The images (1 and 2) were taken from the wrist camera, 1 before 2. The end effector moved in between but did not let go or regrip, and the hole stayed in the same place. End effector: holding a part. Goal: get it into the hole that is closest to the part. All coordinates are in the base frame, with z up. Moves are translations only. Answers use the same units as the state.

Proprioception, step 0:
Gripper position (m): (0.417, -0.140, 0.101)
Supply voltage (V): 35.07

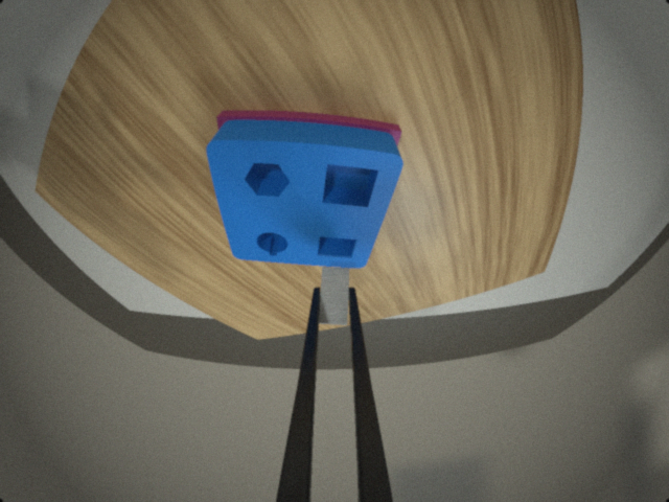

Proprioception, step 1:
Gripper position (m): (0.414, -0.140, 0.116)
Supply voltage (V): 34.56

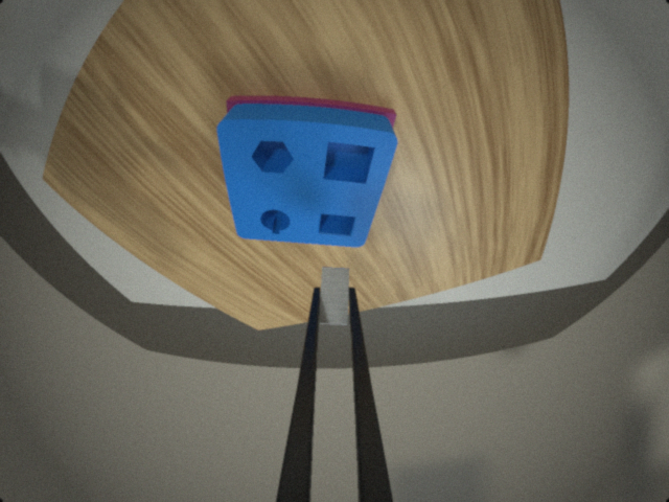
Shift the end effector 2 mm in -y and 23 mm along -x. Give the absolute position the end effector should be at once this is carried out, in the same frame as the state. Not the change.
(0.391, -0.142, 0.116)
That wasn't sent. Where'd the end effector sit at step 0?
(0.417, -0.140, 0.101)
